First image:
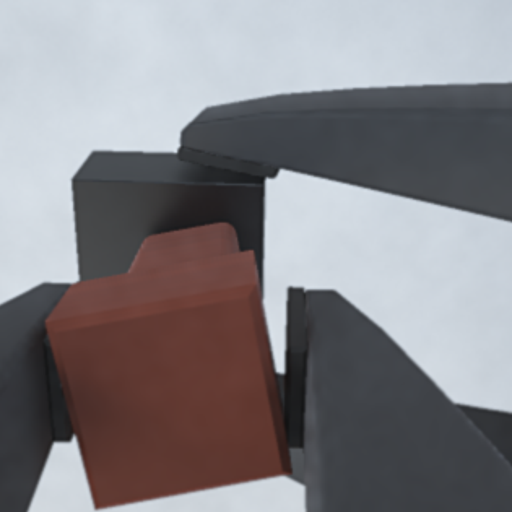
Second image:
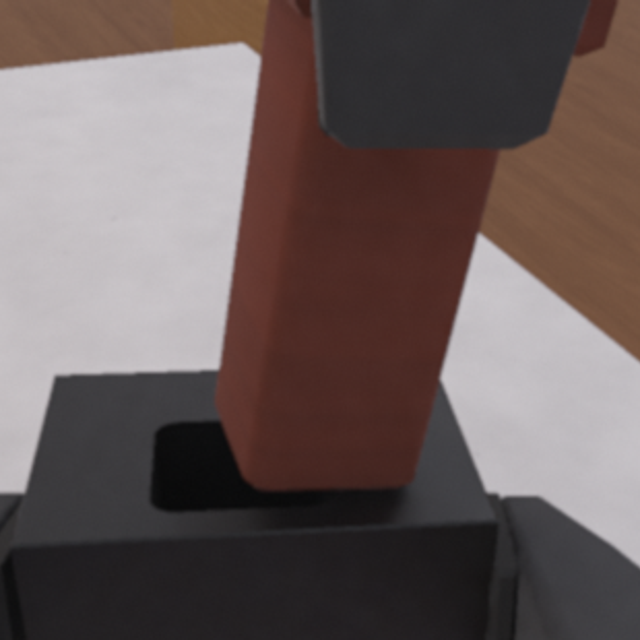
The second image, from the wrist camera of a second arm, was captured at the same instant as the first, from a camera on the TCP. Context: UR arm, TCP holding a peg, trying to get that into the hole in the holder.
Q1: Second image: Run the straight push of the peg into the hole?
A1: Not yet. Swing the peg's rear end 9.5 degrees left and 2.4 degrees to the far side, pivoting on its tip. Twist it 11.4 degrees clockwise, as seen from its rear end. Move the peg 6.2 mm left. Then slide it straight in.
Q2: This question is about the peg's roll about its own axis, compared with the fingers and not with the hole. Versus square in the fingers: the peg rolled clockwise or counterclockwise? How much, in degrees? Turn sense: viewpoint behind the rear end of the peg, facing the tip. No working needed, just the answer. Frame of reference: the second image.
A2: Counterclockwise, 11.6 degrees
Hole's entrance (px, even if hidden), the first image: [194, 303]
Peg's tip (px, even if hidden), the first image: [196, 273]
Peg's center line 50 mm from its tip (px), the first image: [175, 389]
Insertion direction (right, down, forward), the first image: [0.00, -0.42, 0.91]
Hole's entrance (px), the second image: [241, 461]
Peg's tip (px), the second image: [311, 446]
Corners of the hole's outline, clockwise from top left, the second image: [154, 422], [321, 416], [338, 505], [147, 514]
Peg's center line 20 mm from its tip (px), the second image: [352, 232]
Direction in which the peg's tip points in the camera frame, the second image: [-0.20, 0.81, 0.55]
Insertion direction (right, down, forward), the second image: [-0.03, 0.84, 0.54]
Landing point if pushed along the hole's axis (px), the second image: [311, 461]
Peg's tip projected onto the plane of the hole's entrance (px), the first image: [197, 269]
